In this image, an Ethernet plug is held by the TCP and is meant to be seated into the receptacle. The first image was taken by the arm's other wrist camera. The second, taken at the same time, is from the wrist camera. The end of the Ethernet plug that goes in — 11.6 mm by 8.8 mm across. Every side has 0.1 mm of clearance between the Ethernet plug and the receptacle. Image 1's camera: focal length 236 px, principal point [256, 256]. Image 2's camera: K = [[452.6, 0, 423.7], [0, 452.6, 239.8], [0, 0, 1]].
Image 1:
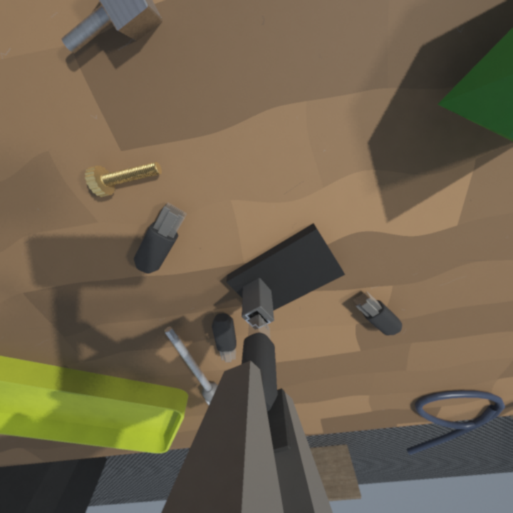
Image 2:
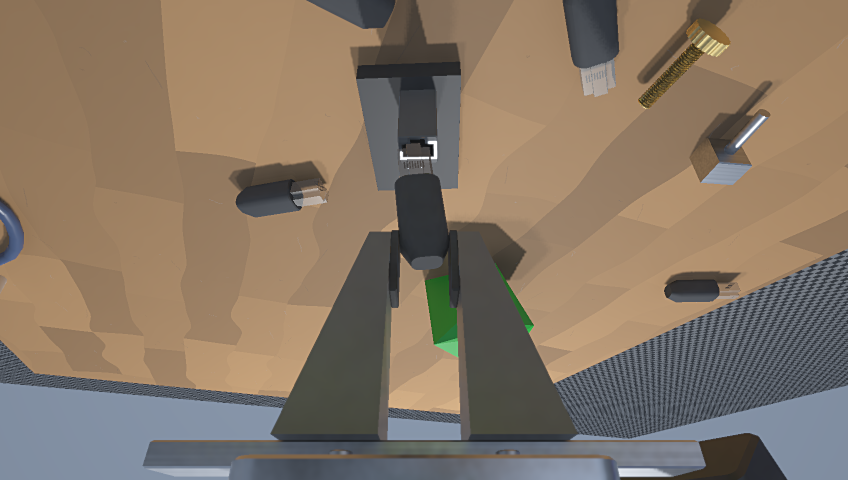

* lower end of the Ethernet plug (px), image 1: [259, 323]
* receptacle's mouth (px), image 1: [258, 318]
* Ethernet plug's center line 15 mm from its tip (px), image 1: [259, 343]
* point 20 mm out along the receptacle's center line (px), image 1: [258, 349]
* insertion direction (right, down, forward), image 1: [-0.02, -0.54, 0.84]
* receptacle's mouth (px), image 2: [418, 150]
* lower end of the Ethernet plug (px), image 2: [413, 153]
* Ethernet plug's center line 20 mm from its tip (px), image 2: [418, 196]
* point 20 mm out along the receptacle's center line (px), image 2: [417, 192]
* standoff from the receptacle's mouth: 2 mm
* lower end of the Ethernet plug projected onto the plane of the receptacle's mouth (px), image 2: [413, 150]
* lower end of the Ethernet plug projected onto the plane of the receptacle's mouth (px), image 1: [259, 320]
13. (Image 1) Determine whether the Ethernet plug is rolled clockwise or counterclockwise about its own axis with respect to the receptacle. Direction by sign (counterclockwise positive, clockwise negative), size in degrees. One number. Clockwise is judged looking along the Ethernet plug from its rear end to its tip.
-2
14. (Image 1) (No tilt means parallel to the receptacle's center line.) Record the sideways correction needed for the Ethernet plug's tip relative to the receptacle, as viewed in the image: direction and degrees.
Left, 2°
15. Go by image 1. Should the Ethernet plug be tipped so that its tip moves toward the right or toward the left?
Its tip should move toward the left.
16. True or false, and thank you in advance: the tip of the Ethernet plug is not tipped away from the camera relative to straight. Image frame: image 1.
False
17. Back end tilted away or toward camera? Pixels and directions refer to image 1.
toward
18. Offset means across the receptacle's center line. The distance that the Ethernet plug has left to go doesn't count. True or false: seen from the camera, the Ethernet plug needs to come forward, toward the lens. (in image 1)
True
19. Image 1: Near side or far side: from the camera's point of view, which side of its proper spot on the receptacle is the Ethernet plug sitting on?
Far side
